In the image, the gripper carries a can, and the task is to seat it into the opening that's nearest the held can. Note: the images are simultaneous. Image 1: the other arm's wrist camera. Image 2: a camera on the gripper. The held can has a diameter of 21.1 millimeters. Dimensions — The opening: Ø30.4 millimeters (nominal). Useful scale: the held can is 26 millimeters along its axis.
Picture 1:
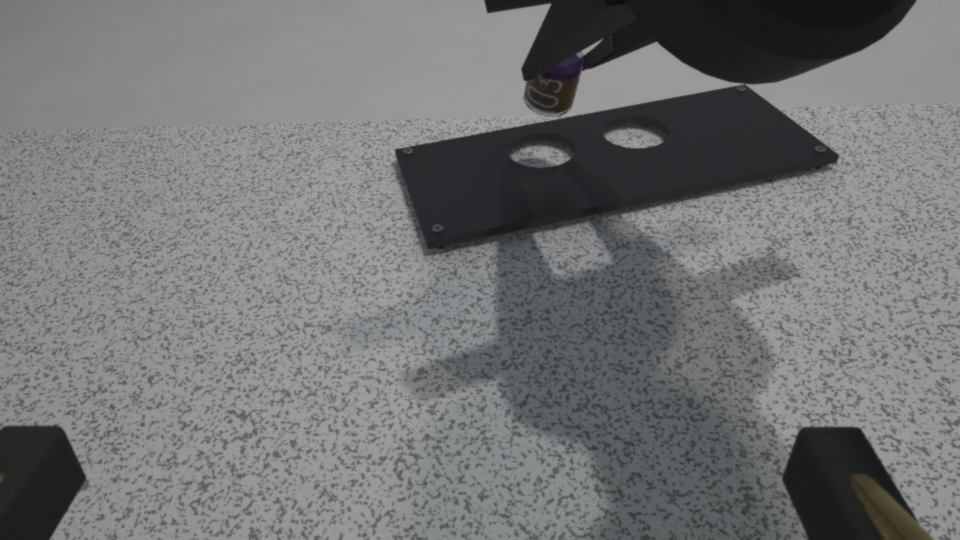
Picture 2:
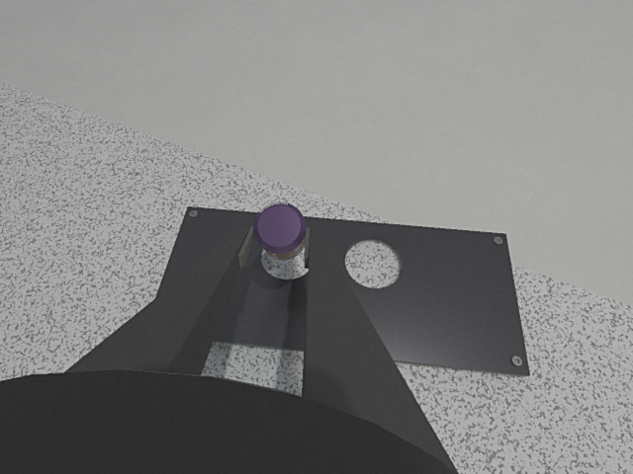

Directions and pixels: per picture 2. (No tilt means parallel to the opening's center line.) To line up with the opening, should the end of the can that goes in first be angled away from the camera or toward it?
toward

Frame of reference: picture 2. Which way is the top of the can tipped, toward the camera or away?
toward

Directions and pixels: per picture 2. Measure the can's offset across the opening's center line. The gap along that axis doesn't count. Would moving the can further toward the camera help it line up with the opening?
No
